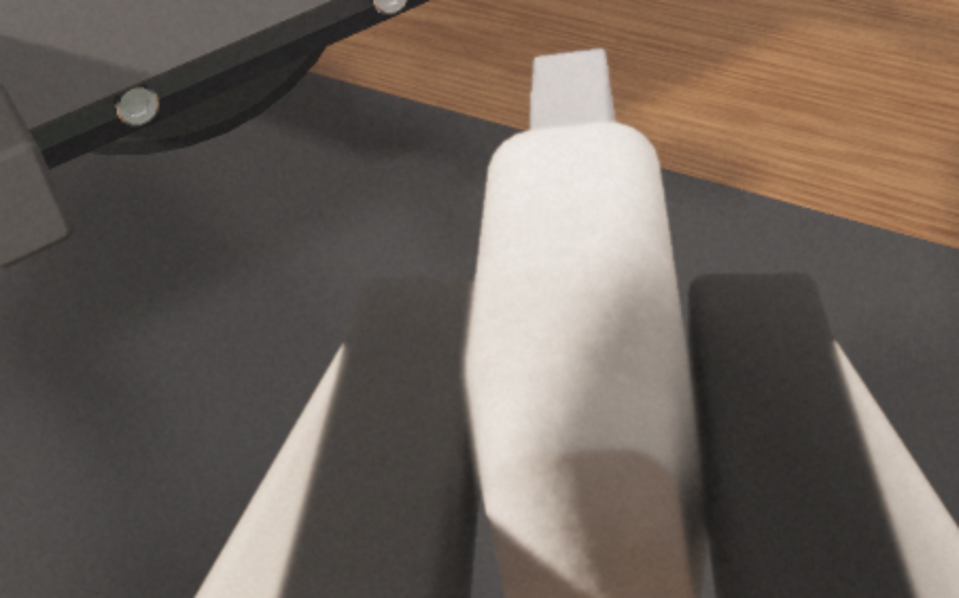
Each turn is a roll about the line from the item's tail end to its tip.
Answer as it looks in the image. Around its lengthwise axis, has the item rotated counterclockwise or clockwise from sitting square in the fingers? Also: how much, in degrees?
Counterclockwise, 6 deg
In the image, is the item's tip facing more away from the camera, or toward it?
Away
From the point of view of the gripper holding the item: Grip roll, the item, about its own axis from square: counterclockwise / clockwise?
Counterclockwise
